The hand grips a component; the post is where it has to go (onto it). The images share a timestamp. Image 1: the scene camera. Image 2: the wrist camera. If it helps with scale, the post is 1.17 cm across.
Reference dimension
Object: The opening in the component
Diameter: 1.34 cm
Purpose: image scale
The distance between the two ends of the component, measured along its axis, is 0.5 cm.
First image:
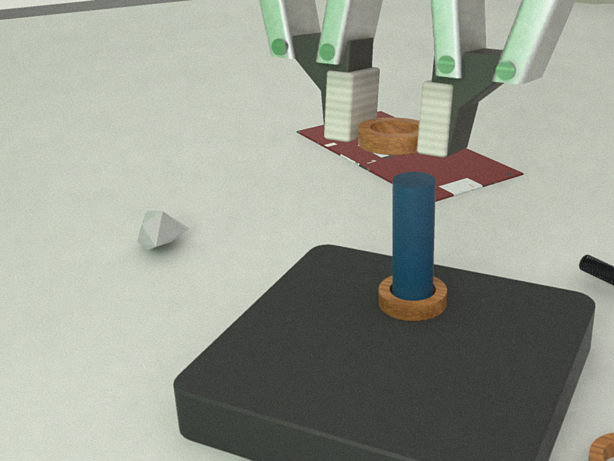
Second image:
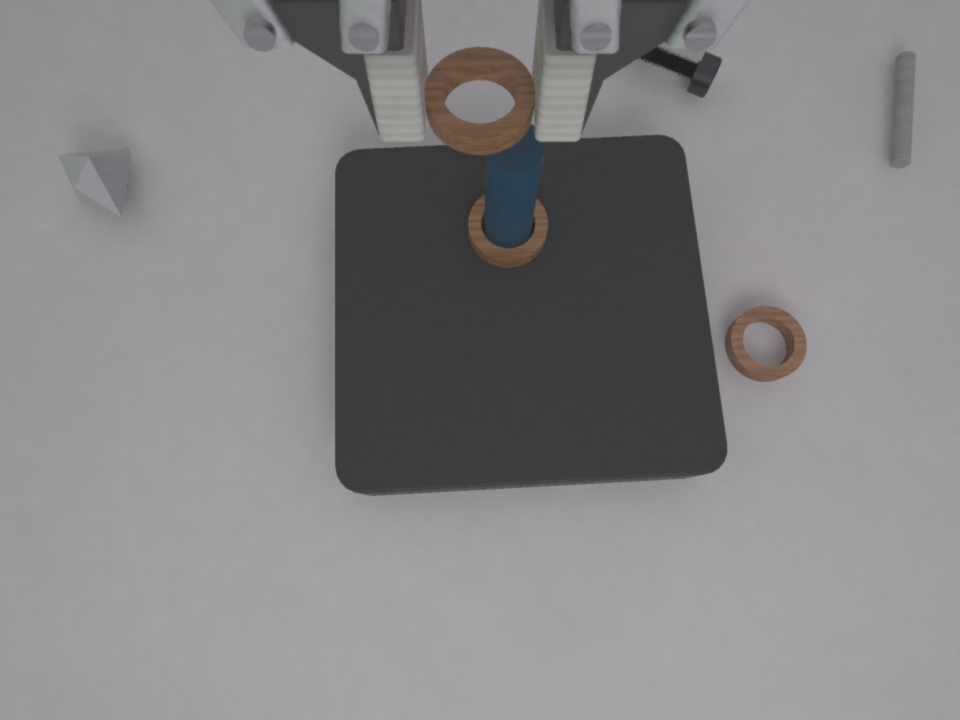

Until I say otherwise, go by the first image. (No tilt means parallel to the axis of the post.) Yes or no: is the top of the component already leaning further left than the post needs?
no
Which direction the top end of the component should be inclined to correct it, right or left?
It should be inclined to the left.
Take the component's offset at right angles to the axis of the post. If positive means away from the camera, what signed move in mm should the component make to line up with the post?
-5 mm
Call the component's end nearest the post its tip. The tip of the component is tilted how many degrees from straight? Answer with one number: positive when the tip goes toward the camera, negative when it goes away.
+3°
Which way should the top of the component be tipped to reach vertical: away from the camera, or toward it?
toward
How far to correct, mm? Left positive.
-6 mm
